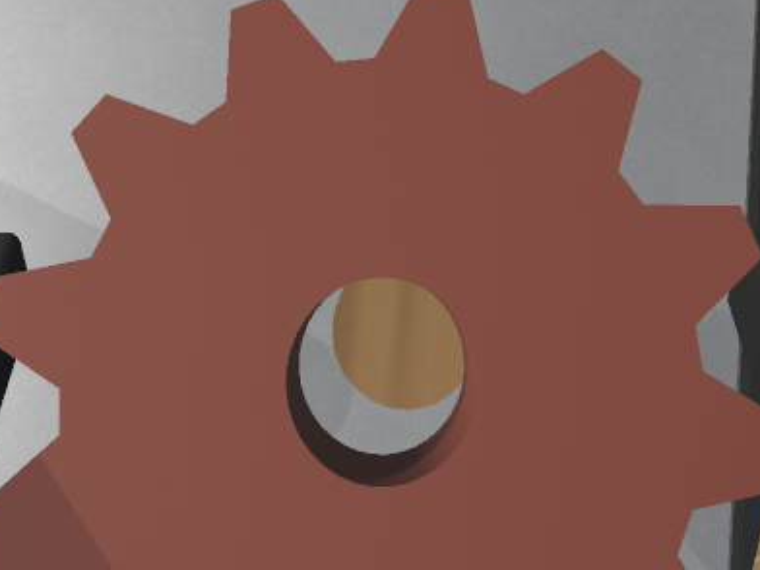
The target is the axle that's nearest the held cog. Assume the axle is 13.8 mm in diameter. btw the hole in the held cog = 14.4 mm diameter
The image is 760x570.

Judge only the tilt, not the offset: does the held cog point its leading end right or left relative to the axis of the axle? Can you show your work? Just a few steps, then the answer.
Leading end at [381, 362]
10 mm back along its center line: [381, 373]
If it were straight, that would be at [375, 396]
The difference has a component of 5.7 px right
At about 12.69 px/mm, that's 5.7 / 12.69 = 0.4 mm
Its tail end leans asin(0.4 / 10) = 2° that way, so its leading end points left
So: Left
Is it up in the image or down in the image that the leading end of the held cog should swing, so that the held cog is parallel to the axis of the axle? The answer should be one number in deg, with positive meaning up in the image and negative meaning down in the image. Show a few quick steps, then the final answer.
Leading end at [381, 362]
10 mm back along its center line: [381, 373]
If it were straight, that would be at [375, 396]
The difference has a component of 22.2 px up in the image
At about 13.47 px/mm, that's 22.2 / 13.47 = 1.6 mm
Its tail end leans asin(1.6 / 10) = 9° that way, so its leading end points down in the image
So: 9
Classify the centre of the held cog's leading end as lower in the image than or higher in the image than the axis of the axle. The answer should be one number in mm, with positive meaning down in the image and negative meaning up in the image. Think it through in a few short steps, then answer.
Leading end at [381, 362], axle at [405, 331]
Gap along the axis ≈ 7.3 mm
Pushed straight on, it lands at [385, 342]
Its miss has a component of 10.6 px down in the image
Scale that way ≈ 11.22 px/mm
Offset = 10.6 / 11.22 = 0.9 mm
So: 0.9
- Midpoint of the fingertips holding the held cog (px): [380, 266]
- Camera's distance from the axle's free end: 11.3 cm
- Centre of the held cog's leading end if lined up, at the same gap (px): [403, 351]
